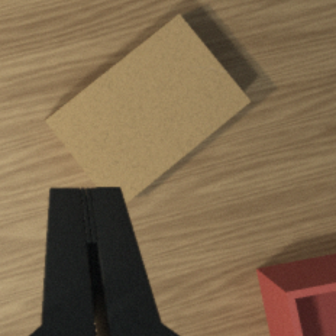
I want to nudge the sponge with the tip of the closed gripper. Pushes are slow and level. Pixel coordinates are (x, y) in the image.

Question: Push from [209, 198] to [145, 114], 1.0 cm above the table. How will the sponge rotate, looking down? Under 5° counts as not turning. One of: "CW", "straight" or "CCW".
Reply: straight
